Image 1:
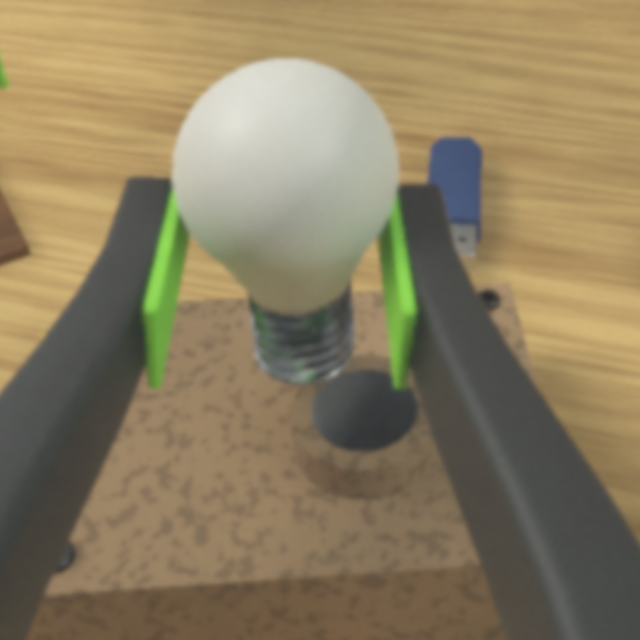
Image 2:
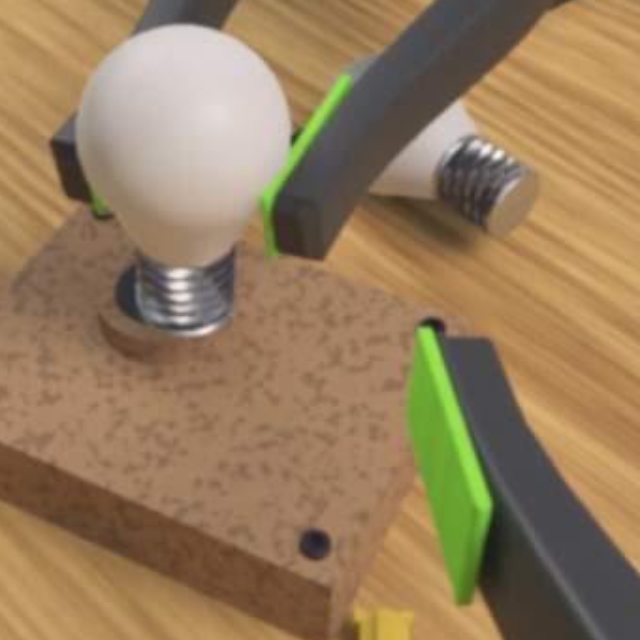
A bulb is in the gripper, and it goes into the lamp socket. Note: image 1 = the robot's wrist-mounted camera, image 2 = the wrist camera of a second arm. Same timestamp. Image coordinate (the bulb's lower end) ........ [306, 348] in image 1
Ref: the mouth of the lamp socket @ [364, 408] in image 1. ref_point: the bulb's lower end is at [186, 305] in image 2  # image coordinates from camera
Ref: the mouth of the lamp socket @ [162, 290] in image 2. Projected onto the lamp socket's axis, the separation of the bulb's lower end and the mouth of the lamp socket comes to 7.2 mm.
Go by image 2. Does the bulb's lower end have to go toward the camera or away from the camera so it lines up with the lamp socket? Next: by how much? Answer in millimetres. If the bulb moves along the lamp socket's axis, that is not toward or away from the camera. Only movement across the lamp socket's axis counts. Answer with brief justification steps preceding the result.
Image 2: leading end at [186, 305], lamp socket at [162, 290]
Image 1: leading end at [306, 348], lamp socket at [364, 408]
Let g be the gap along the axis, d the offset away from image 2's camera, and s the offset to the right in image 2
s ≈ 4.0 mm
In image 2 it looks -2.9 mm out along the axis: 0.69 g + 0.72 d - 0.01 s = -2.9
In image 1 it looks 10.0 mm out along the axis: 0.68 g - 0.61 d - 0.4 s = 10.0
Solving: g = 7.3 mm, d = -10.9 mm
Answer: 10.9 mm away
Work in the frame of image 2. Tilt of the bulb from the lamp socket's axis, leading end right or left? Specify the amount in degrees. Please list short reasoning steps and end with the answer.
Leading end at [186, 305]
50 mm back along its center line: [183, 60]
If it were straight, that would be at [170, 69]
The difference has a component of 13.6 px right
At about 6.91 px/mm, that's 13.6 / 6.91 = 2.0 mm
Its back end leans asin(2.0 / 50) = 2° that way, so its leading end points left
Answer: 2° left
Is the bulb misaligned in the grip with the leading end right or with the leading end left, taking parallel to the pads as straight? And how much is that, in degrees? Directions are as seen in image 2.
7° left
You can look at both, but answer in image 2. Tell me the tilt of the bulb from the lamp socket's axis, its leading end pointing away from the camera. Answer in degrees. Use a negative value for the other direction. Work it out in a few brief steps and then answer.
If it were straight, the bulb would be seen about 43° from end-on
It's seen about 45° from end-on
Its back end leans 45 - 43 = 2° away from the camera, so its leading end points toward the camera
Answer: -2
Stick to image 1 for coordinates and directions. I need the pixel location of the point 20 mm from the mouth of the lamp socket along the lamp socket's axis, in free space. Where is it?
[360, 315]
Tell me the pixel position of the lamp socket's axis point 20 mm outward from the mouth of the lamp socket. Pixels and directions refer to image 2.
[155, 209]
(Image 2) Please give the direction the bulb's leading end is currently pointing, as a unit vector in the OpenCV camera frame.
[-0.05, 0.76, 0.65]
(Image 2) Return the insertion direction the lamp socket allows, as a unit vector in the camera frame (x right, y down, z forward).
[-0.02, 0.73, 0.68]
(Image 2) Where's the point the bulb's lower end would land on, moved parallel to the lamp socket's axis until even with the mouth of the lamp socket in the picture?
[188, 333]
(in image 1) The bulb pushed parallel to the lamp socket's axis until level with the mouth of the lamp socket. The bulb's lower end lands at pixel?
[308, 380]
